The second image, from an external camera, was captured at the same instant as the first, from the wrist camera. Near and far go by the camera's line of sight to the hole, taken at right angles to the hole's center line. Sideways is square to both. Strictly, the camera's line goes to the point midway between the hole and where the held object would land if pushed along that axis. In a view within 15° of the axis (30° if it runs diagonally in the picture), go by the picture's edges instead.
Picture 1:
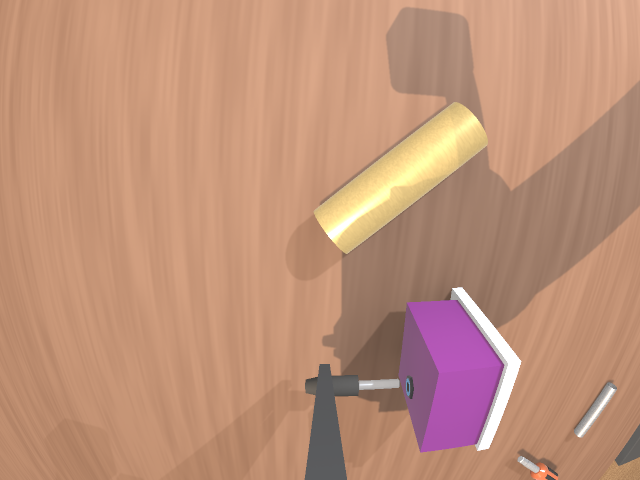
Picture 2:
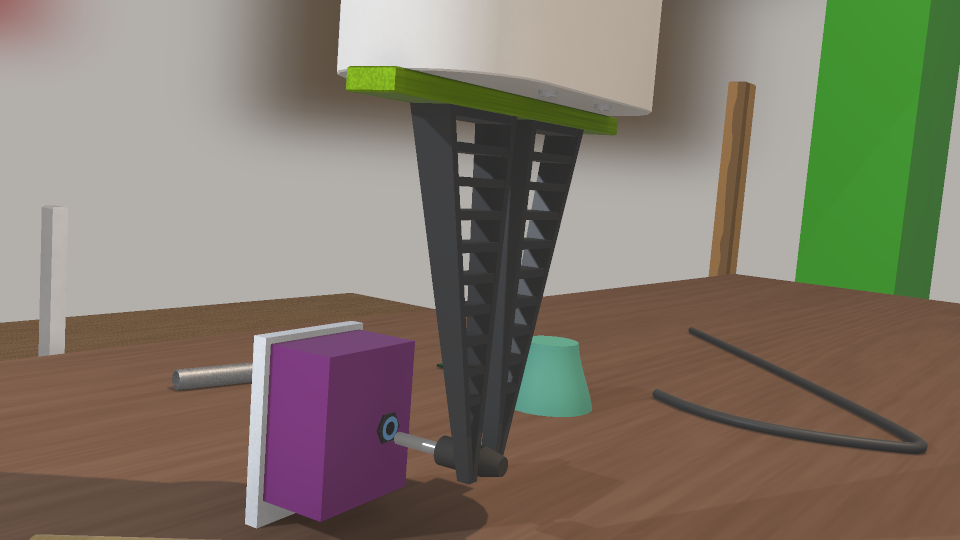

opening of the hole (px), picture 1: (408, 387)
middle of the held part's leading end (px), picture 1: (399, 383)
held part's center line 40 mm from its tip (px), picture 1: (305, 386)
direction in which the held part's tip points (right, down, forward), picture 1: [1.00, -0.01, -0.01]
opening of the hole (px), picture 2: (390, 428)
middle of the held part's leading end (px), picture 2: (396, 437)
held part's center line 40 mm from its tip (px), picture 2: (502, 467)
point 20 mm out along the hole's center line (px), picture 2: (440, 442)
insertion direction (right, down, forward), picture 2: [-0.84, -0.12, 0.53]
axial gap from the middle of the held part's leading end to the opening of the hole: 3.5 mm
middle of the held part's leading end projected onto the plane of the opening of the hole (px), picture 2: (388, 435)
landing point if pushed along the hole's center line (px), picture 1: (407, 382)
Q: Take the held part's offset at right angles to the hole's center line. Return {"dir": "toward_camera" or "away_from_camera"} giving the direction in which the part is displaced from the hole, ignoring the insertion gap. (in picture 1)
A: {"dir": "away_from_camera"}
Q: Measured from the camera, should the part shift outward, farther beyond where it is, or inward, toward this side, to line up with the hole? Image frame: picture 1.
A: Inward
